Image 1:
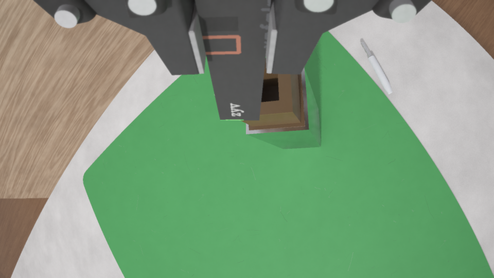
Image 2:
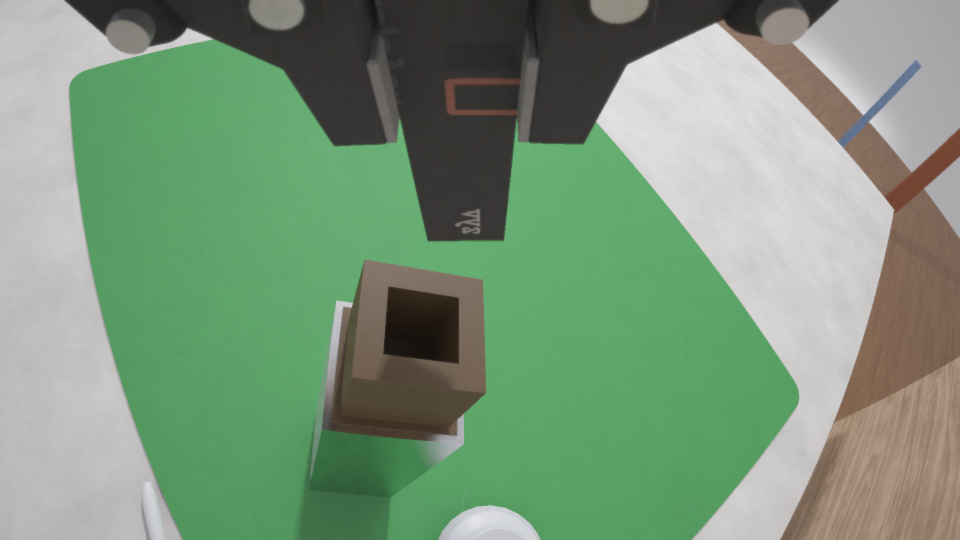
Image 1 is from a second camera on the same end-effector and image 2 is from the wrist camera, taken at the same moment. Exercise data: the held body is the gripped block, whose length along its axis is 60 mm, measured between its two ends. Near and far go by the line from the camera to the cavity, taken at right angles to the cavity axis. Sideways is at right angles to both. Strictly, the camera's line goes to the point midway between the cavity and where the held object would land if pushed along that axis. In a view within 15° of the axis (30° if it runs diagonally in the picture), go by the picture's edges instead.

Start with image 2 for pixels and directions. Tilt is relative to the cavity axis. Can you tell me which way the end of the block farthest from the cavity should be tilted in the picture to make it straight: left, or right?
Right

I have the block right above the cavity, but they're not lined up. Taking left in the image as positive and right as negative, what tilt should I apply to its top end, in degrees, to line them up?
-13°

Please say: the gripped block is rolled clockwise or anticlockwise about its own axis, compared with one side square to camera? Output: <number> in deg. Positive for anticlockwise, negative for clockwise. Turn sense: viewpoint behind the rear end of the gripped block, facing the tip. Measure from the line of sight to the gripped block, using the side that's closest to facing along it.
-3

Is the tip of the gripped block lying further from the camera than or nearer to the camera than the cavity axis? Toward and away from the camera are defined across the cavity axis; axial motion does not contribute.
further

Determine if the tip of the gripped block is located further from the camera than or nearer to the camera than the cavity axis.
further

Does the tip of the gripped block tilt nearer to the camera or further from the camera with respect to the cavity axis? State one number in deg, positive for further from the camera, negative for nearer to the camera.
20

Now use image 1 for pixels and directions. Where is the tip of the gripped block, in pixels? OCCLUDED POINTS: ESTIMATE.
x=239, y=103

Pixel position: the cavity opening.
x=261, y=85

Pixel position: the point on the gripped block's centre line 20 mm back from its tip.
x=238, y=73

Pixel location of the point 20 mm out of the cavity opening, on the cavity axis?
x=247, y=70

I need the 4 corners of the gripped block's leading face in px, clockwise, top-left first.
x=222, y=88, x=257, y=88, x=258, y=119, x=221, y=119

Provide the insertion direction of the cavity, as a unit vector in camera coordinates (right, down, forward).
[0.33, 0.12, 0.94]

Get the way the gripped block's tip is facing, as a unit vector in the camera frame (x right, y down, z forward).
[0.00, 0.35, 0.94]

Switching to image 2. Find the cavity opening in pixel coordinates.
x=422, y=324

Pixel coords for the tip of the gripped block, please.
x=466, y=208

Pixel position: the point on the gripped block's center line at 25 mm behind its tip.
x=462, y=133

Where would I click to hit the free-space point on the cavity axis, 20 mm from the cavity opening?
x=449, y=276

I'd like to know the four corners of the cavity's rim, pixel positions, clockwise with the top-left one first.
x=388, y=286, x=459, y=297, x=459, y=363, x=383, y=354

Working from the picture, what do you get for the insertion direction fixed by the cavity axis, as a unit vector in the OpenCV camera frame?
[-0.33, 0.52, 0.78]

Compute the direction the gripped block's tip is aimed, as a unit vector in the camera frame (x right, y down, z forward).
[0.00, 0.35, 0.94]

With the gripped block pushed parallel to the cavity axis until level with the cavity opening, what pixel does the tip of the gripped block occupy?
x=435, y=270

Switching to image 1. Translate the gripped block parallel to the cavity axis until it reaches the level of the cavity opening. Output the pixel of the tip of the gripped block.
x=257, y=115

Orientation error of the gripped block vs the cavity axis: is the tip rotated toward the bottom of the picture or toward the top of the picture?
down

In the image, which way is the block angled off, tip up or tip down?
Tip down

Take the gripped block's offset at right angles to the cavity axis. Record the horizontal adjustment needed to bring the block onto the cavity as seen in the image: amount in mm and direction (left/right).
2.0 mm right

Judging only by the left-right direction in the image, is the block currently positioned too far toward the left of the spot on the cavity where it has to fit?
Yes
